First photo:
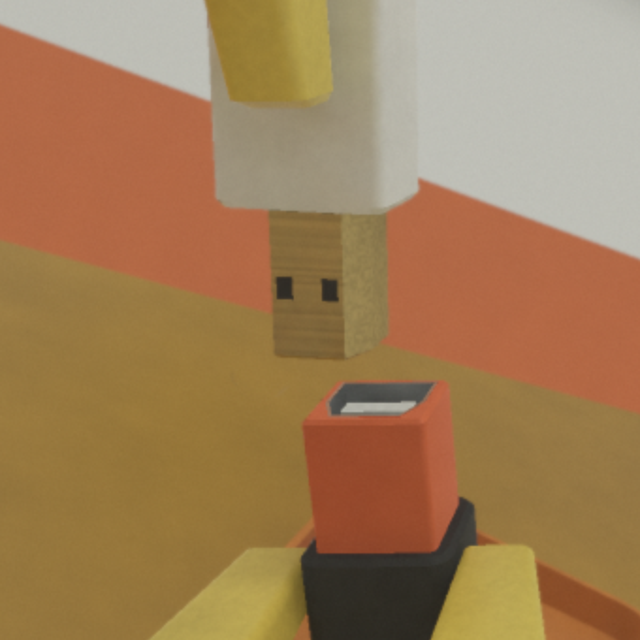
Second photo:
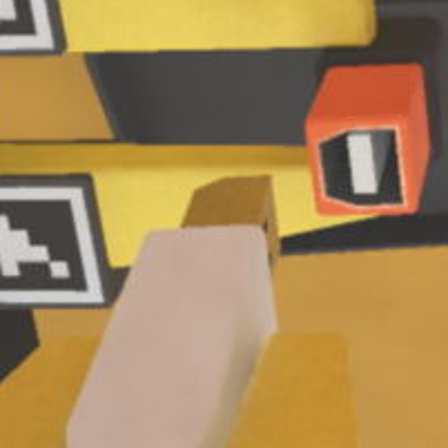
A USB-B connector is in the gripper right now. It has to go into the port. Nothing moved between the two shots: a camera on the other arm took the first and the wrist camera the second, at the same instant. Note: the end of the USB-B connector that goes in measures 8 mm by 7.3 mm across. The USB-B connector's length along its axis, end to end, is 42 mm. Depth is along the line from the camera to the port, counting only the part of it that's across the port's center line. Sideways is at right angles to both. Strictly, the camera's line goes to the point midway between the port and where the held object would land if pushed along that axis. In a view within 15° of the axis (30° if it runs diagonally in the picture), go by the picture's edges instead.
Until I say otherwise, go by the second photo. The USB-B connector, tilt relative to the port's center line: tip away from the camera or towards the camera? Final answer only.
Towards
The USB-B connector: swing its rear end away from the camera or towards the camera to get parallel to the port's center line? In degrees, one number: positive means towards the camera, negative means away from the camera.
2
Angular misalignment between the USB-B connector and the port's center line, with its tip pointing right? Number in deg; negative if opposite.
-4
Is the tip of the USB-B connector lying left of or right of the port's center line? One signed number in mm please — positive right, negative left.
-9.5
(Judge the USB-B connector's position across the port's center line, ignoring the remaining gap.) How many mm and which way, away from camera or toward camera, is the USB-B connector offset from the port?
4.1 mm away from the camera.
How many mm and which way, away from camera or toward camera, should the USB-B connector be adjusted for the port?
4.1 mm toward the camera.
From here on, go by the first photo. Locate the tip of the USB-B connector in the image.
(326, 346)
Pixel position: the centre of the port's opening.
(377, 398)
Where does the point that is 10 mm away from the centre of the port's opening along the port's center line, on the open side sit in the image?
(367, 295)
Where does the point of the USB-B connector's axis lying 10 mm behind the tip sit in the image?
(322, 226)
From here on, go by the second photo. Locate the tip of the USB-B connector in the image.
(237, 211)
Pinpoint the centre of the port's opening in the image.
(360, 168)
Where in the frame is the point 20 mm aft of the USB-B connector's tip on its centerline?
(196, 345)
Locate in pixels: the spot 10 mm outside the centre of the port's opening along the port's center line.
(344, 218)
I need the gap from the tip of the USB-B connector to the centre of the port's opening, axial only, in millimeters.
8.8
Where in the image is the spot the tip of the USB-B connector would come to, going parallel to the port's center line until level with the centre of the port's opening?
(257, 168)
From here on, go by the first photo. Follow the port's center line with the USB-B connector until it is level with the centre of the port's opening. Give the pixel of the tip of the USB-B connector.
(337, 445)
